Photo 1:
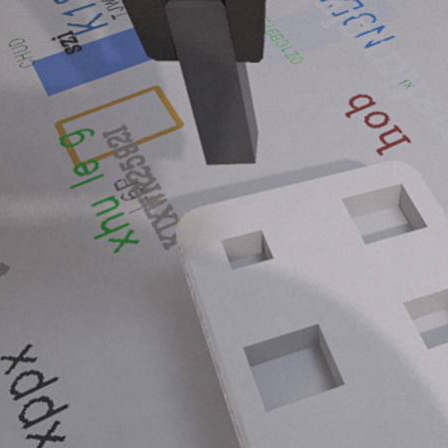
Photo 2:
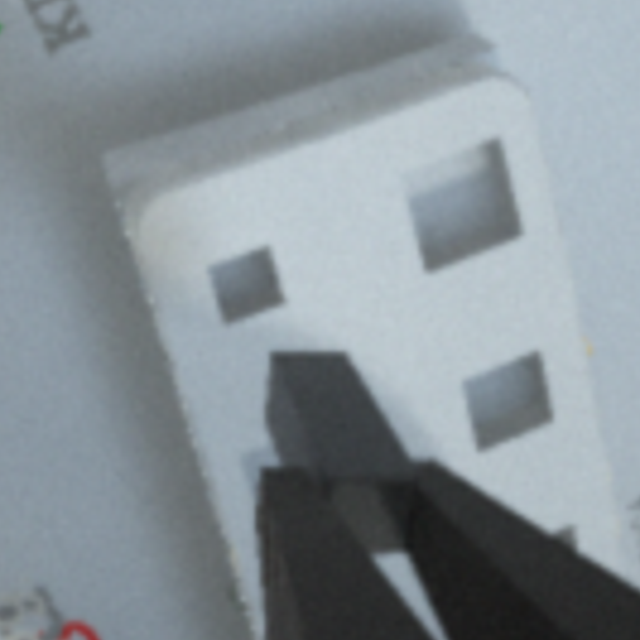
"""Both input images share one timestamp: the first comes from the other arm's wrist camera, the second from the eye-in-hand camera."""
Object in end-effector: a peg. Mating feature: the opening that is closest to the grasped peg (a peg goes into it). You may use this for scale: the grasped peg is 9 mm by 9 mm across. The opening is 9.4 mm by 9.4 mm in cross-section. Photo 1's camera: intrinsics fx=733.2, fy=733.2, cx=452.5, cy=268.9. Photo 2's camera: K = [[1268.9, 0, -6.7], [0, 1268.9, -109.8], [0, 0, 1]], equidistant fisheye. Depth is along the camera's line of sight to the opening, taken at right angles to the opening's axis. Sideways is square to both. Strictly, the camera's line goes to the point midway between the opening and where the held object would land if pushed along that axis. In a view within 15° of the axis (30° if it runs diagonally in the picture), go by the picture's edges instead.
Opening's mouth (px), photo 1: [247, 249]
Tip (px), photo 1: [233, 150]
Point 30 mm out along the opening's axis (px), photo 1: [229, 147]
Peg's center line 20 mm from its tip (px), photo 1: [213, 61]
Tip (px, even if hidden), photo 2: [303, 384]
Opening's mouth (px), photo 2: [246, 285]
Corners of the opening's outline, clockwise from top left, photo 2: [206, 266], [269, 245], [286, 304], [223, 325]
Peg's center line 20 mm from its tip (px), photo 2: [339, 457]
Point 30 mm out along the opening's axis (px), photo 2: [293, 362]
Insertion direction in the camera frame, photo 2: [0.01, 0.00, 1.00]
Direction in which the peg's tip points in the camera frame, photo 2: [0.04, -0.02, 1.00]
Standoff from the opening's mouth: 31.3 mm
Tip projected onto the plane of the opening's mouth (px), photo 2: [253, 301]
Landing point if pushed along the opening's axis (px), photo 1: [251, 257]

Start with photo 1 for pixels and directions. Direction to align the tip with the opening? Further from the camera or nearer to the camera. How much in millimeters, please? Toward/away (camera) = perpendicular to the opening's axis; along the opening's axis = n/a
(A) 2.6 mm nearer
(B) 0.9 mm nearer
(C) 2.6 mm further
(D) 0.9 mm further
C

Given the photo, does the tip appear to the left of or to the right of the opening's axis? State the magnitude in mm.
0.7 mm right

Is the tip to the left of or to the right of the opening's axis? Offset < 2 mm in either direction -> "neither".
neither

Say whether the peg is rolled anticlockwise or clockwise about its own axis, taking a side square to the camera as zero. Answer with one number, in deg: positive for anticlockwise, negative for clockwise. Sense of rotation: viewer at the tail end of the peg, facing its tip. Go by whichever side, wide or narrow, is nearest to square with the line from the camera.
-12

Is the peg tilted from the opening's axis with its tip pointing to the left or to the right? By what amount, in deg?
2° right

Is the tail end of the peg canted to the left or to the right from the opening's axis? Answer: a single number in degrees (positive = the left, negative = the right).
2

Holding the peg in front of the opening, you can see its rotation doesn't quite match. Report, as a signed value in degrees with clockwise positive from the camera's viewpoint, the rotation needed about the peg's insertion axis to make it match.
-19 degrees

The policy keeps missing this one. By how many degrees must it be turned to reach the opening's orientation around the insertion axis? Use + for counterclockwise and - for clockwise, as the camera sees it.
19°

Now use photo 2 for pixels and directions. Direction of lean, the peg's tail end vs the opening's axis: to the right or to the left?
Left

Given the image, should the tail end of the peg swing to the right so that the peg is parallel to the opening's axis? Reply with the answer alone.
Yes
